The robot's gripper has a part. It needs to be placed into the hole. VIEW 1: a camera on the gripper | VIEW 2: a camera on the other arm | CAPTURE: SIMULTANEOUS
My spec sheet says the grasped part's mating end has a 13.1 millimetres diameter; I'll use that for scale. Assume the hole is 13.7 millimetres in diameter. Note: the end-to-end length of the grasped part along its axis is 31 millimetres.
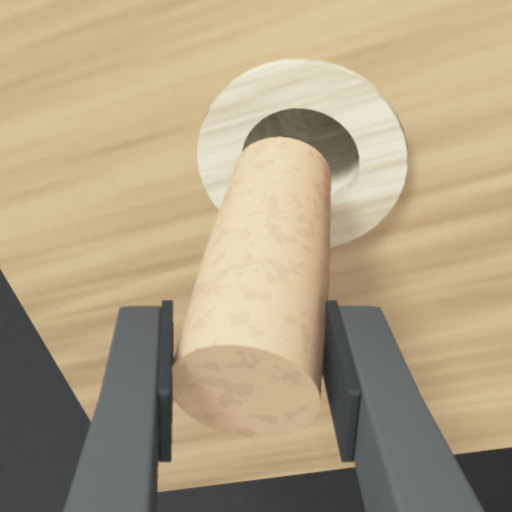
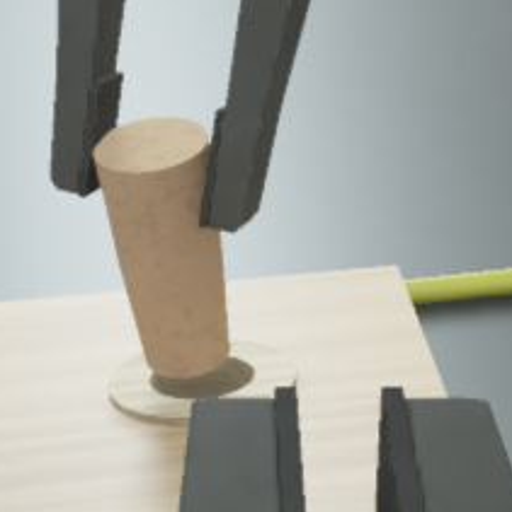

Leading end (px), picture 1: [282, 175]
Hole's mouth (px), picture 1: [299, 162]
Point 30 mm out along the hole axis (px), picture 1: [264, 321]
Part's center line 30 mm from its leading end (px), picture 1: [244, 387]
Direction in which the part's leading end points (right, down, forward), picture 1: [0.19, -0.70, 0.69]
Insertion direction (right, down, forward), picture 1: [0.20, -0.55, 0.81]
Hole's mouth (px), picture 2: [202, 376]
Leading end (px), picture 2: [187, 353]
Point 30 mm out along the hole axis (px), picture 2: [181, 155]
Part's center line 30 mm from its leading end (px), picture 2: [151, 148]
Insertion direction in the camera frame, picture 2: [0.08, 0.93, 0.37]
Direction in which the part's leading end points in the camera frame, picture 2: [0.14, 0.84, 0.53]
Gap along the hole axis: 3 mm
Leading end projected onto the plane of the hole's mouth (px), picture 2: [190, 376]
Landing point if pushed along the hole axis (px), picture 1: [285, 162]
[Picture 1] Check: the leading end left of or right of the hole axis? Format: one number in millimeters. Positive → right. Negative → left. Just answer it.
-2
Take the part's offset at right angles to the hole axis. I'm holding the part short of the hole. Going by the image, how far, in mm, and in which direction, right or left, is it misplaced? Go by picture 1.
2 mm, left
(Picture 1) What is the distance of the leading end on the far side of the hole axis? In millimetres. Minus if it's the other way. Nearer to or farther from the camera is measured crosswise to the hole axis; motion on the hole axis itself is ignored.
0
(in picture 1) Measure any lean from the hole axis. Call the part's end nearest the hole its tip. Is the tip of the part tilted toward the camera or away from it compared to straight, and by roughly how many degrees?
Toward the camera, 10.8°
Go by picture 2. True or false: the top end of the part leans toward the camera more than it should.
True
